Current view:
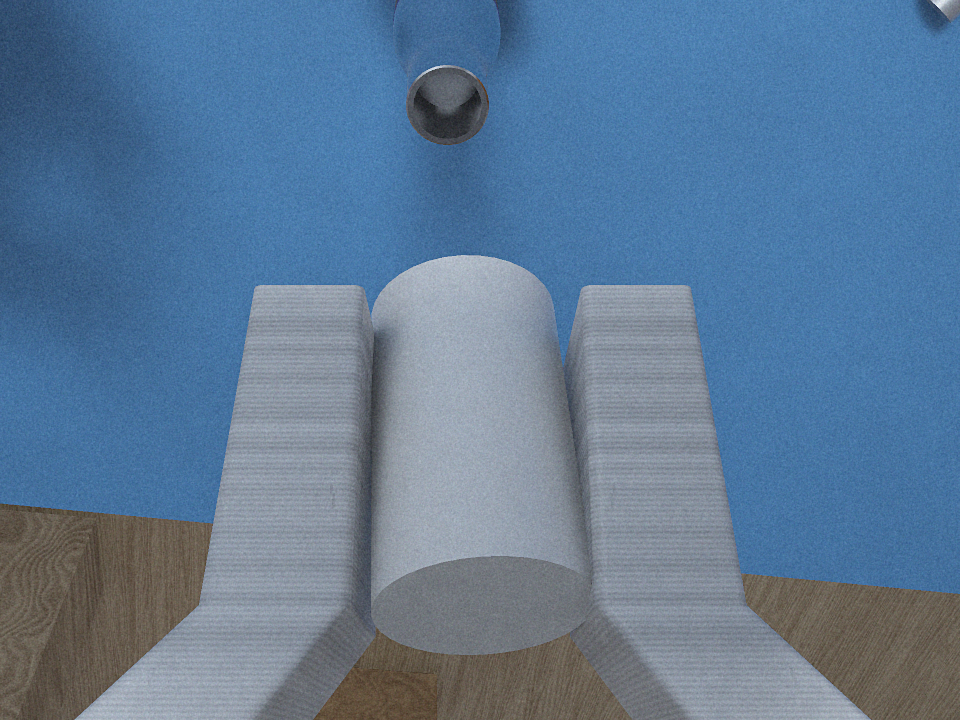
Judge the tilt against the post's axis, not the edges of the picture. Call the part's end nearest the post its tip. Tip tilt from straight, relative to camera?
16° toward the camera.
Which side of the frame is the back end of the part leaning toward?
Right
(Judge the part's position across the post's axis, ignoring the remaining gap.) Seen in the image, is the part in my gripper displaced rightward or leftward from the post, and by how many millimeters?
Rightward, 1.2 mm
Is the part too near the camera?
No
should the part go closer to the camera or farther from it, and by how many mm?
closer to the camera, 4.2 mm
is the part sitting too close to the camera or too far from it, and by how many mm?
too far from the camera, 4.2 mm
